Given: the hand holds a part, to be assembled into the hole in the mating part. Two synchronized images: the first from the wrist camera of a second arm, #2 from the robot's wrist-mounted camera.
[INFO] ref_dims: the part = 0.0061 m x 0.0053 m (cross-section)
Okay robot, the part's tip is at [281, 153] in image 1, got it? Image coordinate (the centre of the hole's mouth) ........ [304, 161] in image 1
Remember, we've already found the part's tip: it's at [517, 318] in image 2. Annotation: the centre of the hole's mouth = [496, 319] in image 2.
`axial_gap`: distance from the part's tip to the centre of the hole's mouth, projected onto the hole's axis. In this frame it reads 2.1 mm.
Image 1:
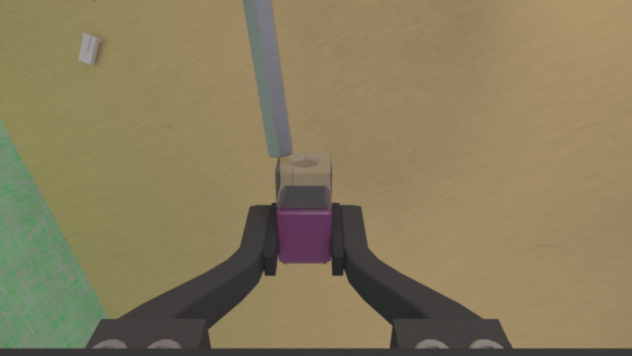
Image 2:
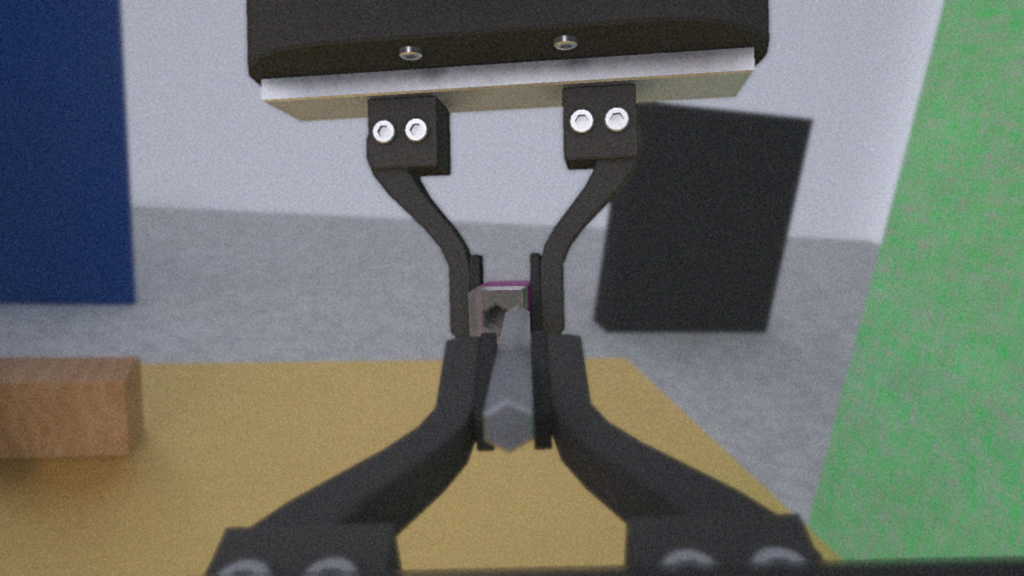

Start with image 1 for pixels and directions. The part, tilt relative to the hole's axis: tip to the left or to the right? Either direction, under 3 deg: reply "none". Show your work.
Tip at [281, 153]
20 mm back along its center line: [267, 62]
If it were straight, that would be at [278, 62]
The difference has a component of 11.1 px to the left
At about 4.9 px/mm, that's 11.1 / 4.9 = 2.3 mm
Its rear end leans asin(2.3 / 20) = 7° that way, so its tip points to the right
=> right
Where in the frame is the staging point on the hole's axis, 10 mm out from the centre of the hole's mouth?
[303, 118]
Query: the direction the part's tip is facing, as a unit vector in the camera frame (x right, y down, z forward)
[0.11, 0.91, 0.40]
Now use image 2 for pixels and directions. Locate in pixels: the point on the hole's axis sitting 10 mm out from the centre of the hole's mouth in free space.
[488, 327]
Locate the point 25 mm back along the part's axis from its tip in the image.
[516, 338]
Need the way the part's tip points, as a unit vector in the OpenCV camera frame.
[0.02, -0.10, 0.99]
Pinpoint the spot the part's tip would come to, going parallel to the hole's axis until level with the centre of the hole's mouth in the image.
[518, 317]
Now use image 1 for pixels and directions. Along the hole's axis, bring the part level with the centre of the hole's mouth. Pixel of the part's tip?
[281, 162]
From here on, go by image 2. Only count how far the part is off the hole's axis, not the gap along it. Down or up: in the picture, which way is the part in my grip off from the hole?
up
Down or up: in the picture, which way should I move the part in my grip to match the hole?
down
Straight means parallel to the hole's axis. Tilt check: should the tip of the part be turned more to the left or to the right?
right
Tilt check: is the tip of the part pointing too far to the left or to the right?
left
